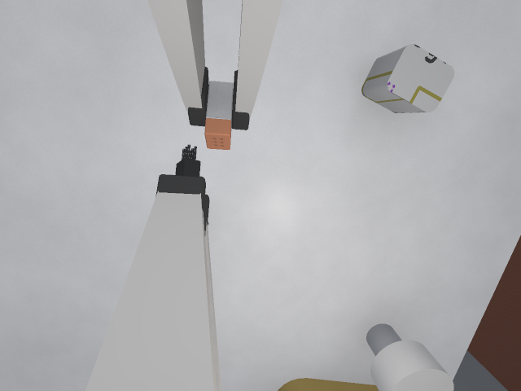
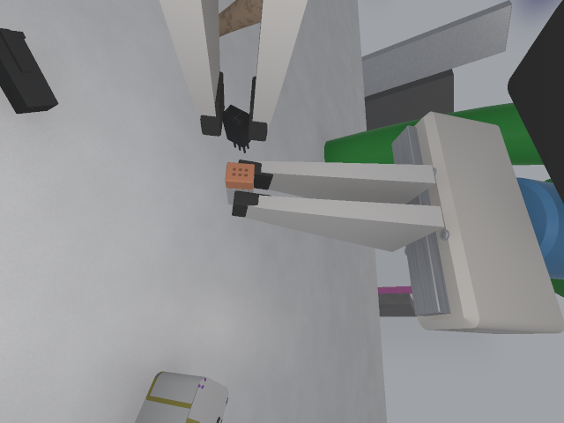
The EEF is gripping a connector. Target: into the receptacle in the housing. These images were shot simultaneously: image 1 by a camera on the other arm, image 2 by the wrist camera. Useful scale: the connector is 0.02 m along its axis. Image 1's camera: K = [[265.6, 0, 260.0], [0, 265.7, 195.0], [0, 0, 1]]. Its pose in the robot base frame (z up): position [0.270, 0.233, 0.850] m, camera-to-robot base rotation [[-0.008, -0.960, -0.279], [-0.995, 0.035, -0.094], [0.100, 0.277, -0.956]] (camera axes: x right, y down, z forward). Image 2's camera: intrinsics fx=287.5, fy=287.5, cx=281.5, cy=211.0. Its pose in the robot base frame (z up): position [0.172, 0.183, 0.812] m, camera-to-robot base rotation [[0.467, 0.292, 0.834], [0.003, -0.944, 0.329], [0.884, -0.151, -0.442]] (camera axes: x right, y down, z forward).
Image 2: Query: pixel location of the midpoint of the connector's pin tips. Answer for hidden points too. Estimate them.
(241, 147)

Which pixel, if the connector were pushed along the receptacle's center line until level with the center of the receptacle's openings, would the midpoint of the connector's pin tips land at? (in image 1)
(190, 140)

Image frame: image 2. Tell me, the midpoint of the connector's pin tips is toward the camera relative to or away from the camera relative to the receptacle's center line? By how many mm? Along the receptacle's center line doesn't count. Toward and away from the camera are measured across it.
away, 10 mm

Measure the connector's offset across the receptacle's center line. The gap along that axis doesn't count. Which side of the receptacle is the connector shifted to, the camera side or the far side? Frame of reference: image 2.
The far side, 10 mm.

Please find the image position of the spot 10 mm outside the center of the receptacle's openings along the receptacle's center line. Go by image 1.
(216, 166)

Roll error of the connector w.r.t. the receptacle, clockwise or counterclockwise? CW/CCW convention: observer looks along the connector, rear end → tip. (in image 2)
clockwise

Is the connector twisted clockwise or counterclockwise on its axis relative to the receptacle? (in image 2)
clockwise

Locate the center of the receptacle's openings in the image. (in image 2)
(240, 172)

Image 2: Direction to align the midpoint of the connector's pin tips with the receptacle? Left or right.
left

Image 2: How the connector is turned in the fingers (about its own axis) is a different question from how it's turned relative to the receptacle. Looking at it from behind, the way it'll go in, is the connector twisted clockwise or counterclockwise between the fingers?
clockwise

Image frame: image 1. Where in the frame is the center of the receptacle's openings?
(218, 142)

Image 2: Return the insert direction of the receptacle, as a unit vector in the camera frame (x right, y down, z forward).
[-0.11, 0.40, 0.91]

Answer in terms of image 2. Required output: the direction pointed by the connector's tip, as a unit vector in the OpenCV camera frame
[-0.01, 0.40, 0.92]

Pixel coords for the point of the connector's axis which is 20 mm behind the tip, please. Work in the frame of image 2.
(235, 114)

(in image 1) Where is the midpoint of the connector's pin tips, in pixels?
(189, 147)

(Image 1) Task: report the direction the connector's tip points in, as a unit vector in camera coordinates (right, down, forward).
[0.03, -0.98, 0.21]

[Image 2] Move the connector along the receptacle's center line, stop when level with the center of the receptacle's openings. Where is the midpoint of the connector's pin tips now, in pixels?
(241, 151)

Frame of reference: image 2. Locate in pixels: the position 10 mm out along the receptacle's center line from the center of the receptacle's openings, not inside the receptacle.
(239, 158)

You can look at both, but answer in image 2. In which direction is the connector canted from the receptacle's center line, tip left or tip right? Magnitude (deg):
right, 6°

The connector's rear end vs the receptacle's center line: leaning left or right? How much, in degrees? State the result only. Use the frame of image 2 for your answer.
left, 6°

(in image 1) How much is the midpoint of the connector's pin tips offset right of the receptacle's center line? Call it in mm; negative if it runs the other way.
-10

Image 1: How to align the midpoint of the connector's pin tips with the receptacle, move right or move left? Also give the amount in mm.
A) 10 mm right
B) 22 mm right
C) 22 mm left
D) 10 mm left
A
